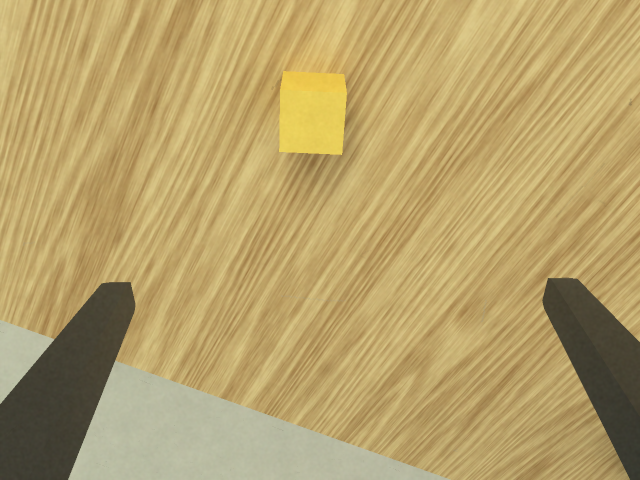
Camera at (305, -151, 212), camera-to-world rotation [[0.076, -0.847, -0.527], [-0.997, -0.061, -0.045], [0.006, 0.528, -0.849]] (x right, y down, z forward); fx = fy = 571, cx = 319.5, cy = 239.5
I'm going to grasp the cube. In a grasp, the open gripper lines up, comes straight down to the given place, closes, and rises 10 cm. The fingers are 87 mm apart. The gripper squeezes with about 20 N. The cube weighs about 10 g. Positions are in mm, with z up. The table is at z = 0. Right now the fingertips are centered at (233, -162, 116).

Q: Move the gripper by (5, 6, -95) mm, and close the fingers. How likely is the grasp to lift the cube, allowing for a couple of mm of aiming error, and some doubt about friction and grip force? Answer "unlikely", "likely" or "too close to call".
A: too close to call
